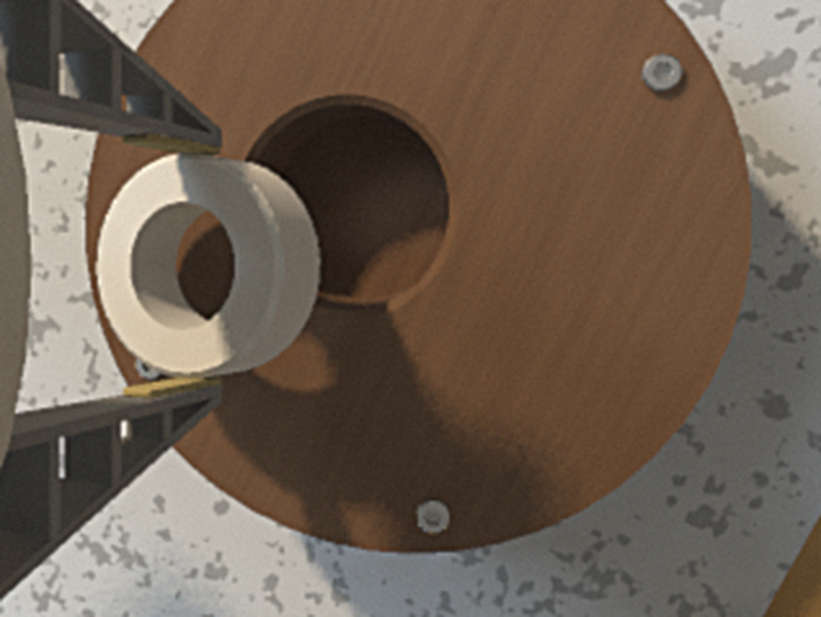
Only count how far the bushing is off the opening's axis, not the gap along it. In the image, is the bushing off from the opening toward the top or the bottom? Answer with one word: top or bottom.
bottom
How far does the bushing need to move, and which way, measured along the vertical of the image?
10.8 mm toward the top
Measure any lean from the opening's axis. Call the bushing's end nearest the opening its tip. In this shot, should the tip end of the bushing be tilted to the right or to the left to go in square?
It should be tilted to the left.
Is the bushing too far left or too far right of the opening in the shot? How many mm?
Left, 20.1 mm
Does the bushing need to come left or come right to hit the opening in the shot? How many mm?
Right, 20.1 mm
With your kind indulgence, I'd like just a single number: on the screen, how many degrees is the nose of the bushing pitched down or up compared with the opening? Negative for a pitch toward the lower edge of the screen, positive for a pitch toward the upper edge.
-3°
